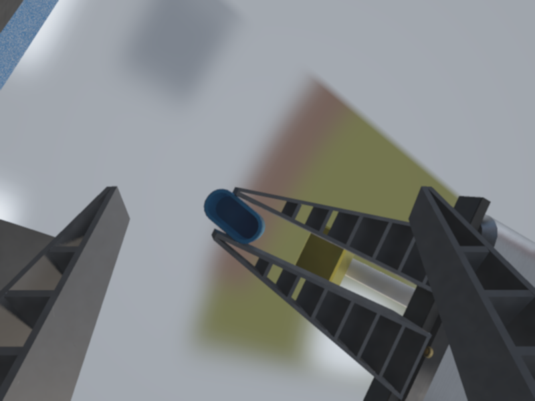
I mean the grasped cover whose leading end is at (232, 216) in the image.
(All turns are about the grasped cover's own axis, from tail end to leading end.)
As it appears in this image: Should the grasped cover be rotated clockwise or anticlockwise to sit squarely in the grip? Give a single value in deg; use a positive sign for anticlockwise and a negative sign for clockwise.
13

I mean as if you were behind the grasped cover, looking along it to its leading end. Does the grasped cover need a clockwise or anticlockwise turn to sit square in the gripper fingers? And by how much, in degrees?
13° clockwise

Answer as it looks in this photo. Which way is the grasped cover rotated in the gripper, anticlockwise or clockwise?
Clockwise
